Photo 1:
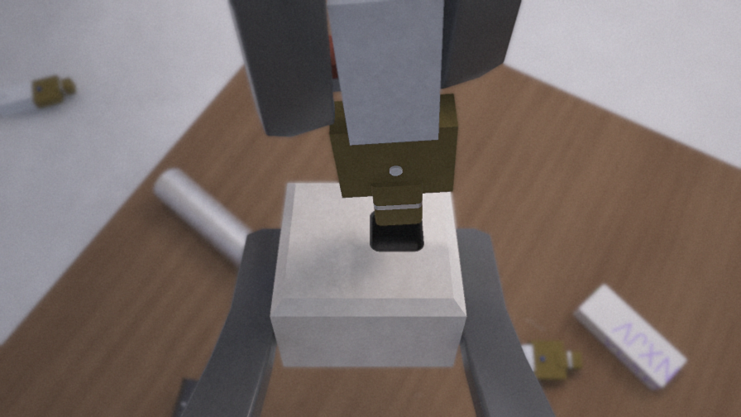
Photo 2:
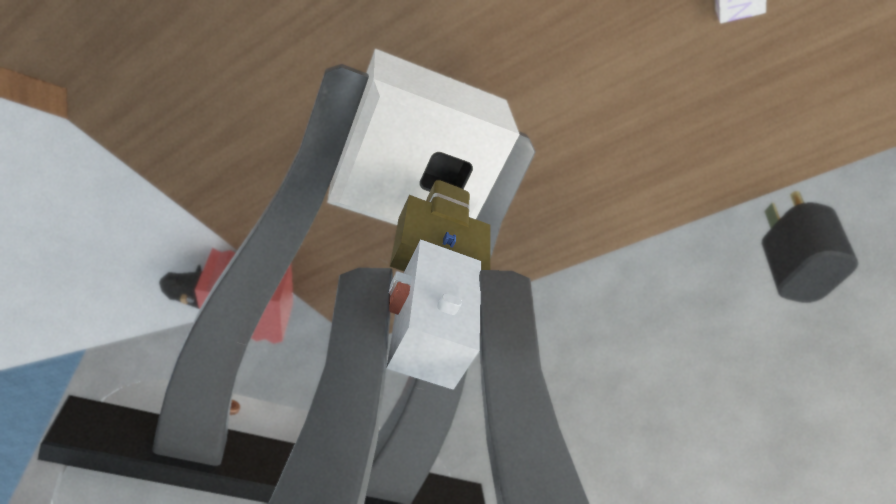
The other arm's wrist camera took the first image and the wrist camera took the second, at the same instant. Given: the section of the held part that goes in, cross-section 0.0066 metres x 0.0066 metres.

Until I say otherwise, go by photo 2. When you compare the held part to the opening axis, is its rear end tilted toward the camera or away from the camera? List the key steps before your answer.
If it were straight, the held part would be seen about 30° from end-on
It's seen about 34° from end-on
Its rear end leans 34 - 30 = 4° away from the camera, so its tip points toward the camera
Answer: Away
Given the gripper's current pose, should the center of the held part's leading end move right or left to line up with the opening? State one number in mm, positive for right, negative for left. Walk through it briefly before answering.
Tip at (446, 199), opening at (446, 176)
Gap along the axis ≈ 6.9 mm
Pushed straight in, it lands at (443, 180)
Its miss has a component of 3.0 px left
Scale that way ≈ 5.43 px/mm
Offset = 3.0 / 5.43 = 0.6 mm
Answer: 0.6
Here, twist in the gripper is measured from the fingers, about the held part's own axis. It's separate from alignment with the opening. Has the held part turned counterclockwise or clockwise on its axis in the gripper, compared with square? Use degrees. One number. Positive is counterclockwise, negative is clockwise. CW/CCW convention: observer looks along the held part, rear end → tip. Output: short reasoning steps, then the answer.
Across its tip, its midline runs from (429, 192) to (463, 205)
Square in the fingers, that would run from (427, 198) to (465, 200)
So it's rolled about 21° clockwise
Answer: -21
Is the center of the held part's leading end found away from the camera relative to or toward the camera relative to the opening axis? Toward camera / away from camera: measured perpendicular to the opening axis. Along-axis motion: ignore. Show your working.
Photo 2: tip at (446, 199), opening at (446, 176)
Photo 1: tip at (398, 206), opening at (396, 230)
Let g be the gap along the axis, d the offset away from photo 2's camera, and s the offset to the right in photo 2
s ≈ -0.5 mm
In photo 2 it looks 4.0 mm out along the axis: 0.47 g + 0.88 d = 4.0
In photo 1 it looks 3.5 mm out along the axis: 0.62 g - 0.64 d + 0.45 s = 3.5
Solving: g = 6.9 mm, d = 0.9 mm
Answer: Away
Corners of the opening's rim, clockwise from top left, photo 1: (371, 211), (419, 211), (422, 249), (372, 249)
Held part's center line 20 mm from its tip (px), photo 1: (392, 110)
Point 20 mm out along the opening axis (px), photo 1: (402, 133)
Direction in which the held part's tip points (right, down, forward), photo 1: [0.08, 0.54, 0.84]
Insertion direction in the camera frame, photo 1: [0.00, 0.64, 0.76]
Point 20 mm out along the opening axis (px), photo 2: (455, 234)
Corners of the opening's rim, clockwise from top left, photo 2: (435, 151), (473, 165), (456, 199), (419, 186)
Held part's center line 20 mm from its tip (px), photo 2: (439, 272)
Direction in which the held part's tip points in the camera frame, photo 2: [0.05, -0.63, 0.78]
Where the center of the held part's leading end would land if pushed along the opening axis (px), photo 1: (396, 235)
